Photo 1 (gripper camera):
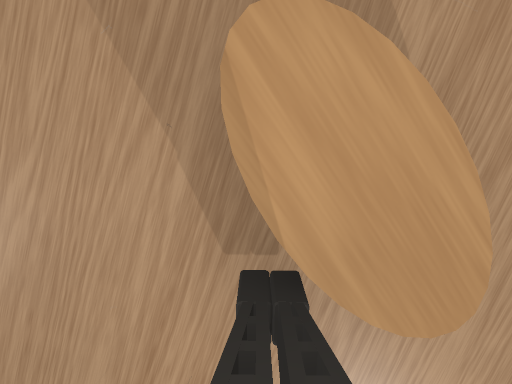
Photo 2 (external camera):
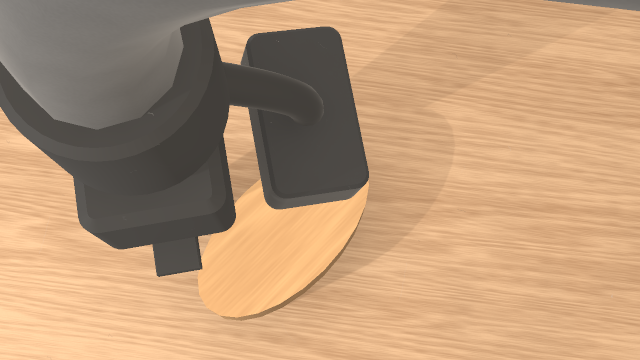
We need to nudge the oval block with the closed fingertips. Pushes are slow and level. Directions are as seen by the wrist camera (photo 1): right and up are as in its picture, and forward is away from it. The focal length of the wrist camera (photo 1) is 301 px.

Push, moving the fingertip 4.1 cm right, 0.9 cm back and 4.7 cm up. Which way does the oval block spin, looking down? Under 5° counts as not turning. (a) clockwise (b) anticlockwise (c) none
b

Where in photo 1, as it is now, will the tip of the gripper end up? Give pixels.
(399, 151)
